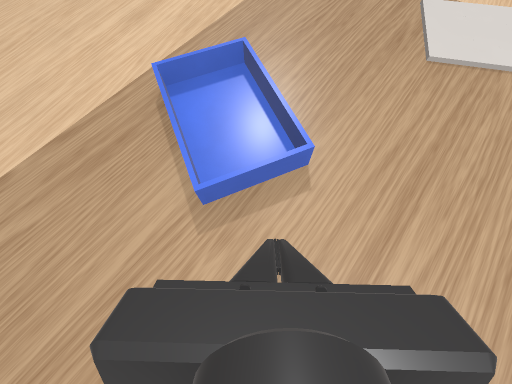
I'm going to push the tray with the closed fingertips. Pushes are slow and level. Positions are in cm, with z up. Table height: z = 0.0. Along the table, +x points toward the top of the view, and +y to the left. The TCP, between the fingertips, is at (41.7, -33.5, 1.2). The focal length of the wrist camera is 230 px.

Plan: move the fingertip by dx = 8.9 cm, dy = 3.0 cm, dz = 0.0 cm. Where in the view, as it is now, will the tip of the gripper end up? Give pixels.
(235, 133)

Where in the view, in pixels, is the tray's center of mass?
(227, 115)

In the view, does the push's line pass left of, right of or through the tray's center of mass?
Through it

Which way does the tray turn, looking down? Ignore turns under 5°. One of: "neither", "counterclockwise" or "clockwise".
neither

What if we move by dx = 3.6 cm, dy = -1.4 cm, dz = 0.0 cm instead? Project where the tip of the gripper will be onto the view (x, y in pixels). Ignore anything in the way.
(294, 192)

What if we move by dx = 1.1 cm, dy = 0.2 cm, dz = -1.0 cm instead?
(271, 230)

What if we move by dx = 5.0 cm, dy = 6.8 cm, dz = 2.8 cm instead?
(171, 156)

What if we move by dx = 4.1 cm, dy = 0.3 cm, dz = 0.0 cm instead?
(269, 186)

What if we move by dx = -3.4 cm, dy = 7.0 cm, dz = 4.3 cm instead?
(124, 300)
